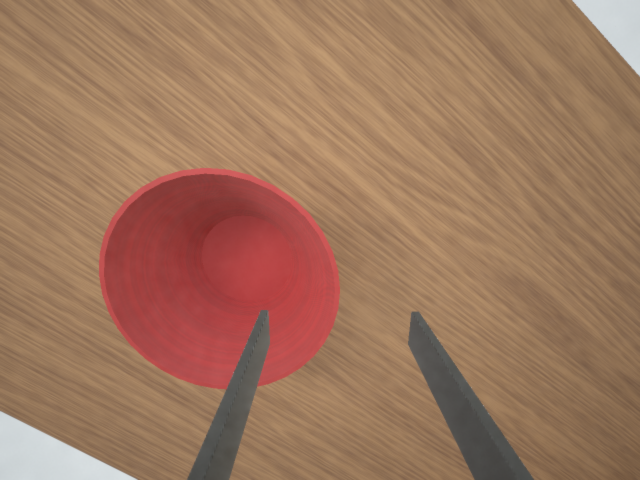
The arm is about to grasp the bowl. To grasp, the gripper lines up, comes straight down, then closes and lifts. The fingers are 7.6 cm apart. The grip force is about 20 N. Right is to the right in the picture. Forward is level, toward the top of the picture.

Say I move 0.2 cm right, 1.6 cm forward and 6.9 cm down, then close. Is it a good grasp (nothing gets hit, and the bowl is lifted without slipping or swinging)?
No

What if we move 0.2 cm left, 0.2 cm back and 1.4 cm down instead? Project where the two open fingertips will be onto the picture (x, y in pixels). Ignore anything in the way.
(270, 316) and (397, 317)

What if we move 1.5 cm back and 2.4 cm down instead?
(277, 326) and (395, 327)

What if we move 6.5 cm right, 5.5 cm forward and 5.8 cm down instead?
(374, 211) and (483, 212)
